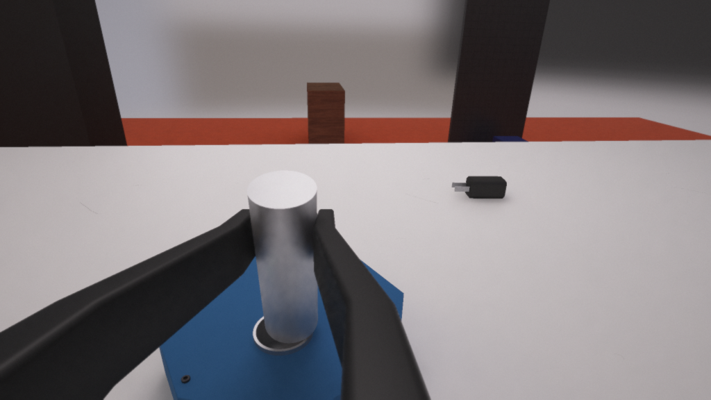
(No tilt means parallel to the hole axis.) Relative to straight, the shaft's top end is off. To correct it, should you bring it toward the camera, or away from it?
away

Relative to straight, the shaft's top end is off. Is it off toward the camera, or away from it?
toward

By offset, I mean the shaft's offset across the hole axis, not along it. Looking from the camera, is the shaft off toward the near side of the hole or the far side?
Far side

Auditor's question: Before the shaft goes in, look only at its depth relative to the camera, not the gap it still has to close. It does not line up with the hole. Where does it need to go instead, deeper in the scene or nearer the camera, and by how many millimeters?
Nearer the camera, 2.5 mm

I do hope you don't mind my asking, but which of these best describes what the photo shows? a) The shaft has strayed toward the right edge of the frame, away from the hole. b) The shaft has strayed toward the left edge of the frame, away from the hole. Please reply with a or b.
a
